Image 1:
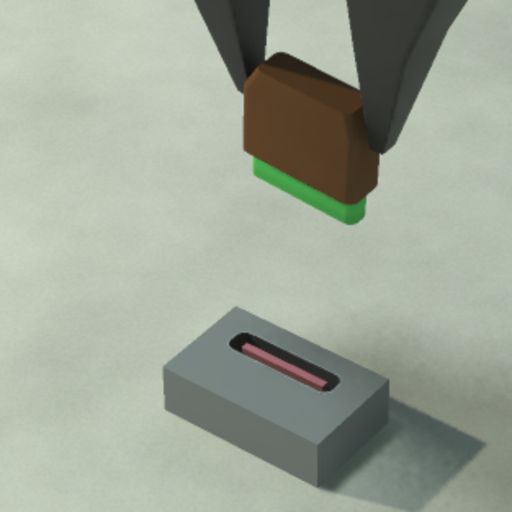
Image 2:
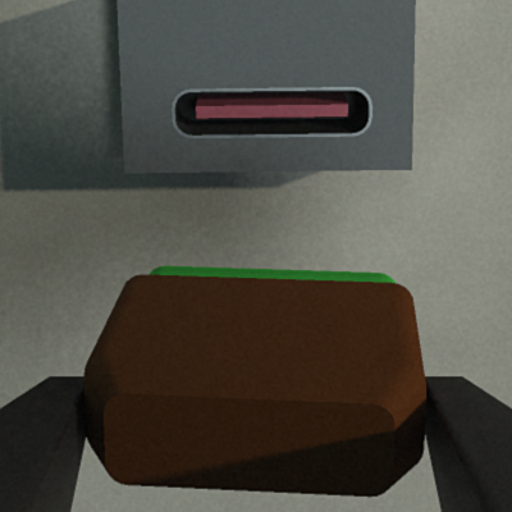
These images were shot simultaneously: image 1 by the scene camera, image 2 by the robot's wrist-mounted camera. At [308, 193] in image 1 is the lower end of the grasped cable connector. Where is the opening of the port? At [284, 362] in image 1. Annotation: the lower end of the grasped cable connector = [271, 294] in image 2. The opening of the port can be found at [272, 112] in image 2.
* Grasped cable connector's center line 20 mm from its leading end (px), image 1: [311, 127]
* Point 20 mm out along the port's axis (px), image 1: [282, 298]
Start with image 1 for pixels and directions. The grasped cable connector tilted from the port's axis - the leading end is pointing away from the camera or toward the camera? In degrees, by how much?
4 degrees away
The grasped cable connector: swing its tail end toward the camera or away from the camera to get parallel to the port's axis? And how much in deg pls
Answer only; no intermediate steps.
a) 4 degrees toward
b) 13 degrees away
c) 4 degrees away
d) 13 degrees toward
c
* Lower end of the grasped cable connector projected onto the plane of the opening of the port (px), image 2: [267, 167]
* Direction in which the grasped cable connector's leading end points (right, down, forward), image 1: [-0.01, 0.74, 0.68]
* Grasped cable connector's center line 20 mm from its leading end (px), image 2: [258, 375]
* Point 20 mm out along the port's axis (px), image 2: [274, 152]
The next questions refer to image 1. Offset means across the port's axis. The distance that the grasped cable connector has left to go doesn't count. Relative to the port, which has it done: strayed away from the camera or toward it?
away
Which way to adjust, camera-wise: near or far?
Near.
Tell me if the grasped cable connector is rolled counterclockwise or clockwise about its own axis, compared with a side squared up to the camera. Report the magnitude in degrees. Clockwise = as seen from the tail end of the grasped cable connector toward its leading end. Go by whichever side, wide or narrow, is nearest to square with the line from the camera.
36 degrees clockwise
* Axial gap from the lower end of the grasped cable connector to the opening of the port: 46 mm
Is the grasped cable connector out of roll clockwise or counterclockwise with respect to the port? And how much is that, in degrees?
1 degree clockwise
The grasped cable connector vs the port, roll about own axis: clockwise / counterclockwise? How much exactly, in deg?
1 degree clockwise
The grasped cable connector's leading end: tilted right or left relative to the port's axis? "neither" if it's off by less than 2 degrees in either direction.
Left
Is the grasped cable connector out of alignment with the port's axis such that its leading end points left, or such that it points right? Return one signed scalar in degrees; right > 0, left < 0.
-2
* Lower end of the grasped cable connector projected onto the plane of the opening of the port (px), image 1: [309, 343]
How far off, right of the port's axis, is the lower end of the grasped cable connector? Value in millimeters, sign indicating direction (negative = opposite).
6
